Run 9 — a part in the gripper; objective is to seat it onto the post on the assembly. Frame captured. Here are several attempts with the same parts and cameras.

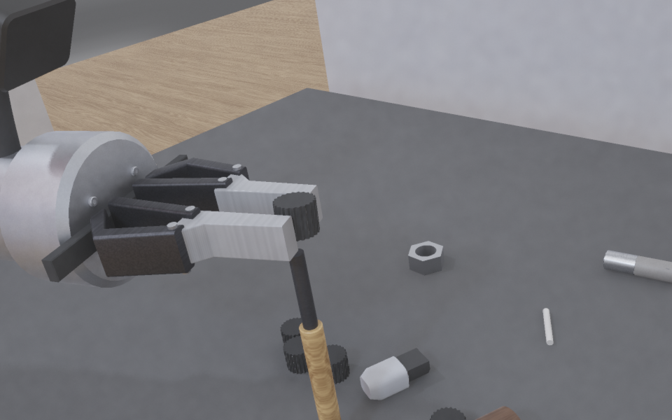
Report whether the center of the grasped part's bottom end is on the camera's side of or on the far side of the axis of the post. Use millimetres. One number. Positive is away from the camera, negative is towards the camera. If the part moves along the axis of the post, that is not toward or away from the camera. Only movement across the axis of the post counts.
-2.0

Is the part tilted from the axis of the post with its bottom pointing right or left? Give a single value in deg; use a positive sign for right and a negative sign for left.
-2.9
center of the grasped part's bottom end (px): [298, 232]

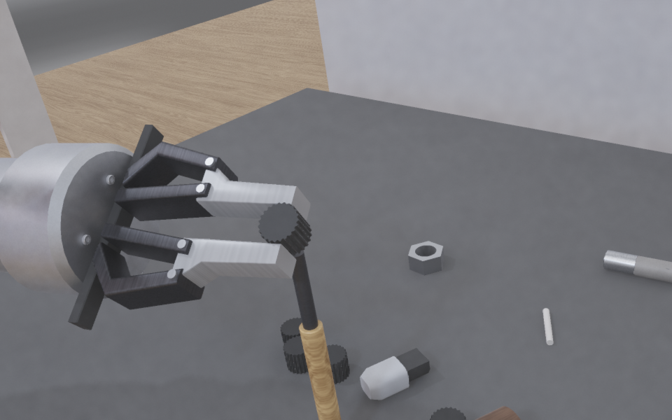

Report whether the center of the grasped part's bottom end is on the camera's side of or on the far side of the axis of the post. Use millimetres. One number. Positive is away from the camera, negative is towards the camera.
0.0

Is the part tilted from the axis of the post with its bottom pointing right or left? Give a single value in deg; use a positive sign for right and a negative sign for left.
17.2
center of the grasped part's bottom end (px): [292, 237]

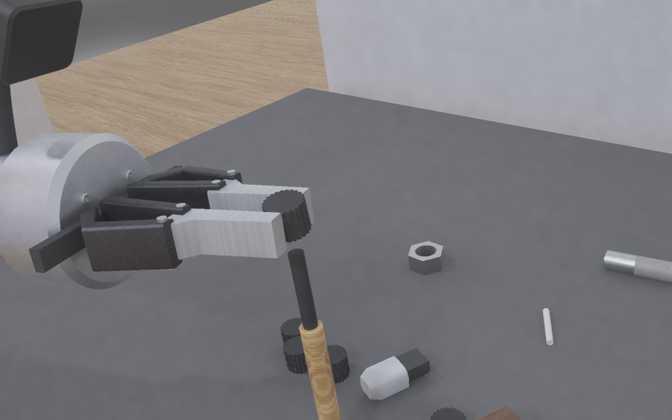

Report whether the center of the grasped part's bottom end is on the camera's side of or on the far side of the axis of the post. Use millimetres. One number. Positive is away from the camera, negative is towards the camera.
0.1

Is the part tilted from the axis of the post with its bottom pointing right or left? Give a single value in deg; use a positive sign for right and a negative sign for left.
2.8
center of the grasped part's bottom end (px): [290, 229]

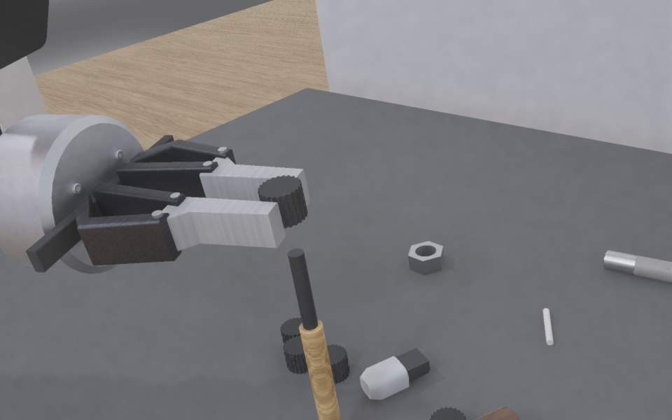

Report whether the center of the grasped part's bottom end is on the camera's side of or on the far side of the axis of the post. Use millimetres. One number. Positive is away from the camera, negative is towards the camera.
-1.2

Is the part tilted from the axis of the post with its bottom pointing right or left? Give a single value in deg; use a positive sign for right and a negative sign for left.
1.4
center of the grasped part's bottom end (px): [286, 216]

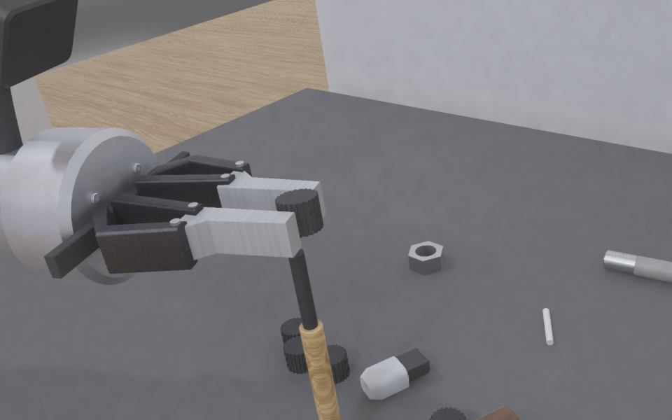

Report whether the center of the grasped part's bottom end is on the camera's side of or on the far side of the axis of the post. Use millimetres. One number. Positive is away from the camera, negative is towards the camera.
-2.8
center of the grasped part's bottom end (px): [302, 228]
